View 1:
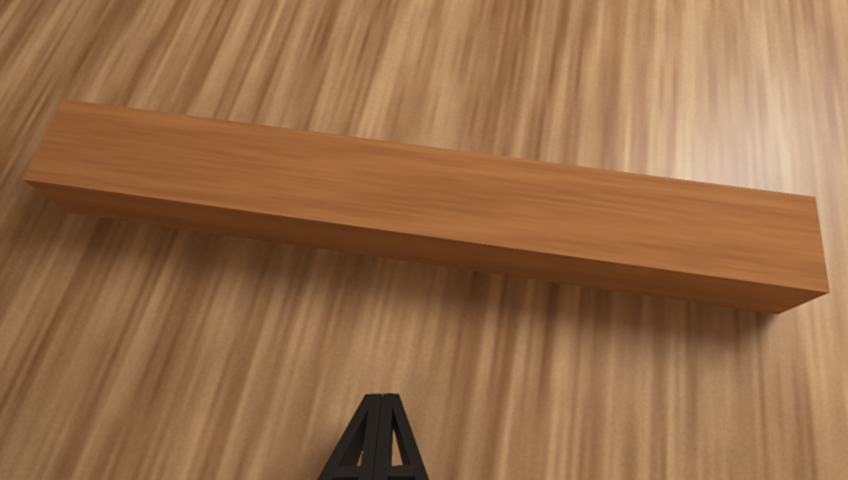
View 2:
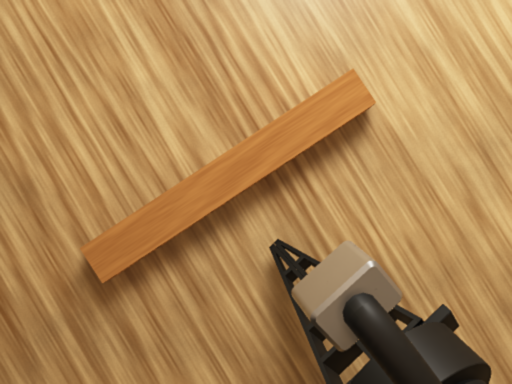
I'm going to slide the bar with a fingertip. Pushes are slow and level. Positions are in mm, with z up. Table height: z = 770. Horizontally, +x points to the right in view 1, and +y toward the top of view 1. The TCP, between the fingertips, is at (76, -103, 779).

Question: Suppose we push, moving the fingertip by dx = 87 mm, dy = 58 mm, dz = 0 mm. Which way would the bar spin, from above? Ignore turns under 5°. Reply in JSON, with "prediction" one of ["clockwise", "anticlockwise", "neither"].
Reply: {"prediction": "anticlockwise"}

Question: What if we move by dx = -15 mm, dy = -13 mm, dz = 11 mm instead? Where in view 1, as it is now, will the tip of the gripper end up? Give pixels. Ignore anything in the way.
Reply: (308, 459)

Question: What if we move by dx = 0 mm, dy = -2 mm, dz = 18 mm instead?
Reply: (376, 404)

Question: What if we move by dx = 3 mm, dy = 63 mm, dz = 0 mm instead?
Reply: (400, 176)
